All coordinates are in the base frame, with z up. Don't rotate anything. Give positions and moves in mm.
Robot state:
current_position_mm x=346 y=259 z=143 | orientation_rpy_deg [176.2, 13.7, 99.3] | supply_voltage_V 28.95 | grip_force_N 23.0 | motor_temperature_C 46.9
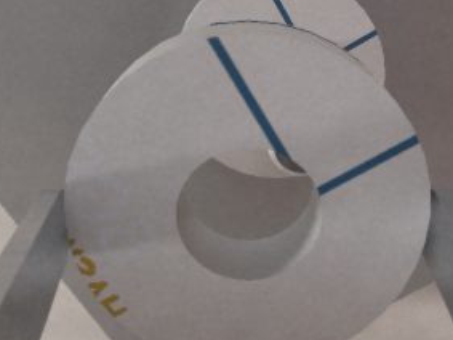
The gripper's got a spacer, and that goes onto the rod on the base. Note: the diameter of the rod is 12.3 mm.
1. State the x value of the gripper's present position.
346
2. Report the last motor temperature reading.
46.9 C
